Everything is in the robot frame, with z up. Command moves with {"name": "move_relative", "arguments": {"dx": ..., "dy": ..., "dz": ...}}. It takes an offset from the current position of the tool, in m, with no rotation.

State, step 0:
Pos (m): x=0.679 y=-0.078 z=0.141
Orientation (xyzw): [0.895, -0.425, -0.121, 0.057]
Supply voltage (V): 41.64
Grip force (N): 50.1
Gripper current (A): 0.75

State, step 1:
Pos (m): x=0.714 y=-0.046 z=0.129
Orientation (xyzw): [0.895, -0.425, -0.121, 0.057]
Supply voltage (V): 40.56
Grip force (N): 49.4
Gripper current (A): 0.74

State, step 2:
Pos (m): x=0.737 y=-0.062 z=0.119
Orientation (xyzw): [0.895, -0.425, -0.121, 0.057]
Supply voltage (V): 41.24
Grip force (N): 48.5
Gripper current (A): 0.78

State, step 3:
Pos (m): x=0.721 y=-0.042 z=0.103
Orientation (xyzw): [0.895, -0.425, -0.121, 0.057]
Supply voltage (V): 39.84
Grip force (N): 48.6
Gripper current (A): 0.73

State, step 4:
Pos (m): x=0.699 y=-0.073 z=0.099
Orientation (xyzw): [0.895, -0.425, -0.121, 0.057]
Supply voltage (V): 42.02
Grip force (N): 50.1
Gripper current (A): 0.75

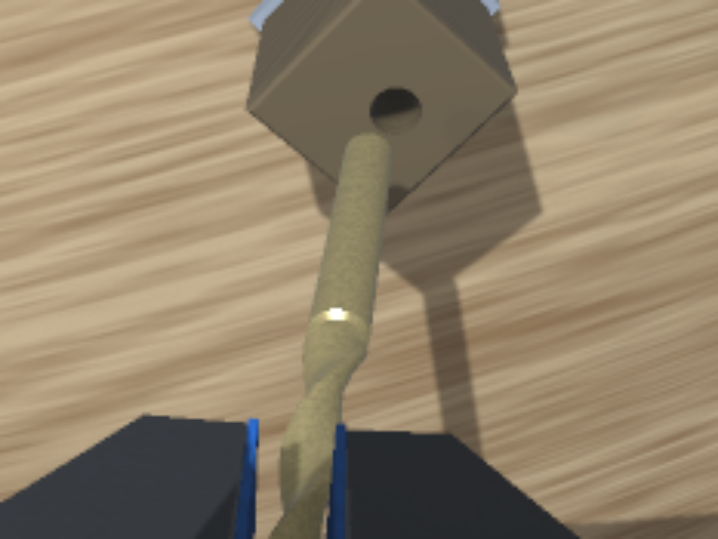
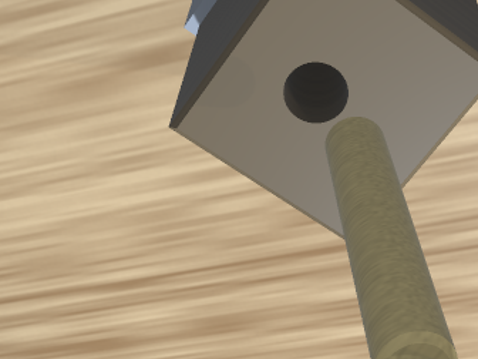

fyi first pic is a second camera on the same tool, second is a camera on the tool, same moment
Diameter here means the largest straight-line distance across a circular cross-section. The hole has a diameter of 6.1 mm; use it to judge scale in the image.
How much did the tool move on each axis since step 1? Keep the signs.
x=-0.015 y=-0.027 z=-0.030

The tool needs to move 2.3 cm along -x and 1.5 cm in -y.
{"name": "move_relative", "arguments": {"dx": -0.023, "dy": -0.015, "dz": 0.000}}
